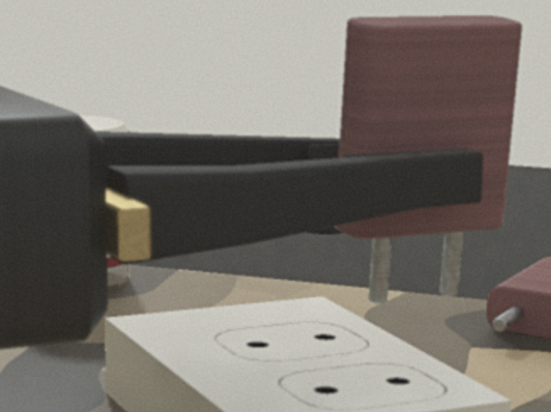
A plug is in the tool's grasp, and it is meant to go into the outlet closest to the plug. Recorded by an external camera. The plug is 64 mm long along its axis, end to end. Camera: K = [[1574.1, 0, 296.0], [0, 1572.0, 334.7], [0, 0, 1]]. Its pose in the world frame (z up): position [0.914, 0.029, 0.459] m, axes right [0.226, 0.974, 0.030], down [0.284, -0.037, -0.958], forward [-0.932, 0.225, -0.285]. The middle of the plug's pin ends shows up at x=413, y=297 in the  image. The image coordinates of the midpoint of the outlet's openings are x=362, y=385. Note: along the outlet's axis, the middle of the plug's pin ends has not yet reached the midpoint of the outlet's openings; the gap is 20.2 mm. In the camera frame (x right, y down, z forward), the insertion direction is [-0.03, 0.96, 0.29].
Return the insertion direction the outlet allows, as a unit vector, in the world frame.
[0.00, 0.00, -1.00]
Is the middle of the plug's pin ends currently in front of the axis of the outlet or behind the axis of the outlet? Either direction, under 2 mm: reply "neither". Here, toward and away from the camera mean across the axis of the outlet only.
Behind
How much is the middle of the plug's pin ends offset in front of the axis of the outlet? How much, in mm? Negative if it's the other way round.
-5.7
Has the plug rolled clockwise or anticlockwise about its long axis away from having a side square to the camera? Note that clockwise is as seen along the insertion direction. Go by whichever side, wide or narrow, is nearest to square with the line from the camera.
Anticlockwise
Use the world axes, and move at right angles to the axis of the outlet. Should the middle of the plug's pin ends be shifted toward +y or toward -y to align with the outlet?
-y
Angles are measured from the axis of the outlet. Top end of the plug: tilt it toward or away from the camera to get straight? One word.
away
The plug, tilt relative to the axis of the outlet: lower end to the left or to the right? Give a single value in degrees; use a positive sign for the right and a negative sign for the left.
-1
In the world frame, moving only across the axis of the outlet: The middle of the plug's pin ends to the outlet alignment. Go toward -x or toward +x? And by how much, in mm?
+x, 2.3 mm
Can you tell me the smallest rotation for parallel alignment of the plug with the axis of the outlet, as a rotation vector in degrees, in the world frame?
[1, -3, 0]
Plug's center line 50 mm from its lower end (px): x=430, y=84
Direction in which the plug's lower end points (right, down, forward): [-0.05, 0.94, 0.33]
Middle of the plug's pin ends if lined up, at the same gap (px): x=366, y=302
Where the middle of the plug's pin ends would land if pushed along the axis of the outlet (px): x=409, y=380
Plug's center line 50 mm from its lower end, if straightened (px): x=424, y=82
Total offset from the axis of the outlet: 12.3 mm
